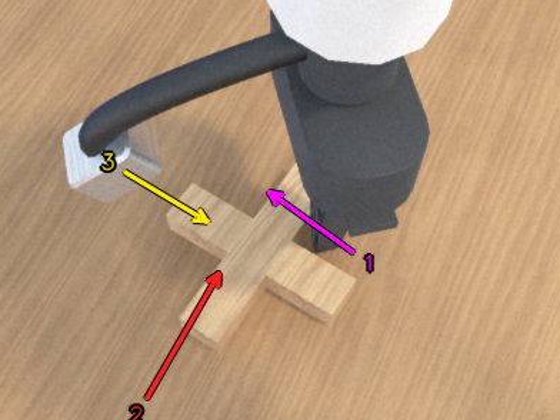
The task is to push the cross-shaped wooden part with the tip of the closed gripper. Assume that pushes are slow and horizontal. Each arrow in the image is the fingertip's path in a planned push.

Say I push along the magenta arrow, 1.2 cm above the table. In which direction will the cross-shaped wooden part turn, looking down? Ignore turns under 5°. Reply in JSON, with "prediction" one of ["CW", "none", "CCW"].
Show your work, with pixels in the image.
The push goes from [352, 252] to [269, 192].
In the image, it goes mostly left.
The center of mass is at [260, 253].
The push's line passes above the center of mass.
Pushing left, above the center of mass, turns it counterclockwise.
Answer: {"prediction": "CCW"}
